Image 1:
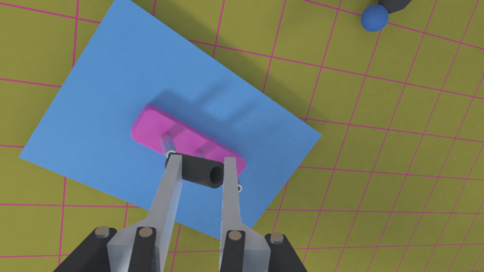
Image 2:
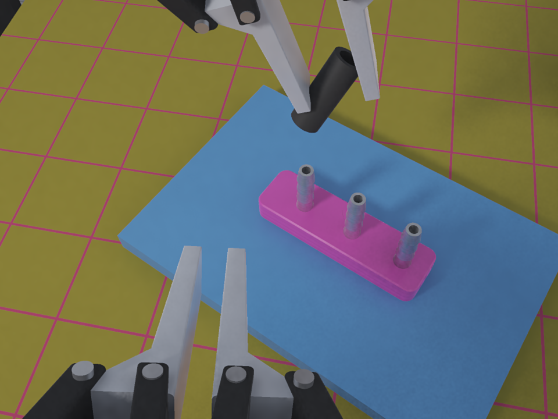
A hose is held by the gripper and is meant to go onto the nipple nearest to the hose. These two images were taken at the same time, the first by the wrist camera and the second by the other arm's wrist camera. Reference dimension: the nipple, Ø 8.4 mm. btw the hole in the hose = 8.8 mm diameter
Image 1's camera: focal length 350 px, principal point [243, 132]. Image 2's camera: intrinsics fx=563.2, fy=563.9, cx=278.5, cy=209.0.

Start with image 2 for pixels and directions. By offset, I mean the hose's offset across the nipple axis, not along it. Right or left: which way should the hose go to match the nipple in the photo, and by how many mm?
Right, 1.5 mm
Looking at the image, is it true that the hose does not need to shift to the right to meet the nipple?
No
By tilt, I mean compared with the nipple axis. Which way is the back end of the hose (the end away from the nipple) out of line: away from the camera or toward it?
Away from the camera
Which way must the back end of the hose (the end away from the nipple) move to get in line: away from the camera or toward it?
Toward it
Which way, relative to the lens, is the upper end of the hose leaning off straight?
Away from the lens
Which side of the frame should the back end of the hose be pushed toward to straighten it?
Left
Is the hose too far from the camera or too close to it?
Too far from the camera, by 6.2 mm.
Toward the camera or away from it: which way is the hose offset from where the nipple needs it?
Away
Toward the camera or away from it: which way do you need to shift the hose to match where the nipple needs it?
Toward
